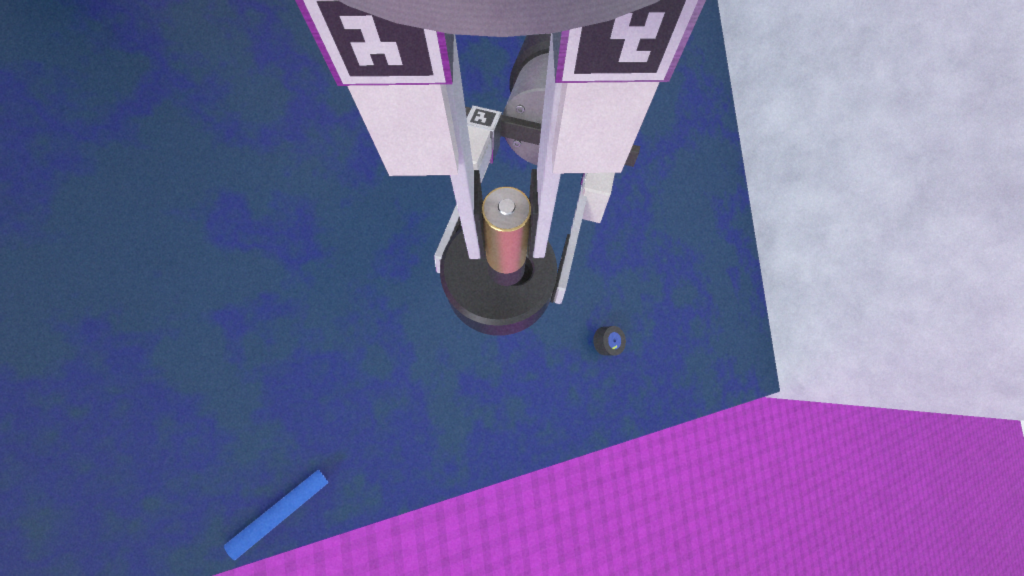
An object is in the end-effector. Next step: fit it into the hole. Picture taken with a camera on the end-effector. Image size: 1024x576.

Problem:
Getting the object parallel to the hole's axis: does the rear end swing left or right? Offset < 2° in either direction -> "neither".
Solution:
neither
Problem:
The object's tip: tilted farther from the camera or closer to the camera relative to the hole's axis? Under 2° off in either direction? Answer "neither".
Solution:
neither
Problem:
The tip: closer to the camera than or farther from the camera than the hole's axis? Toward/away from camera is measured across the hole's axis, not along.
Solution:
Closer
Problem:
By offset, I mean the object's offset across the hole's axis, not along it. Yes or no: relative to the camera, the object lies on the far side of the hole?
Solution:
No
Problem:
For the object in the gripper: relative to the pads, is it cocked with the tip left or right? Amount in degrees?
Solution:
0.6° left
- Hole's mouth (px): [516, 268]
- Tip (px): [506, 268]
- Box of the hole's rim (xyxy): [499, 252, 532, 284]
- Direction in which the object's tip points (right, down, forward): [-0.01, 0.30, 0.95]
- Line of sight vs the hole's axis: 20.6°
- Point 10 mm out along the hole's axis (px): [516, 259]
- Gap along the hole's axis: 21.4 mm
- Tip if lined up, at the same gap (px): [516, 249]
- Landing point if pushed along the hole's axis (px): [506, 285]
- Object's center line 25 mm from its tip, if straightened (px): [505, 242]
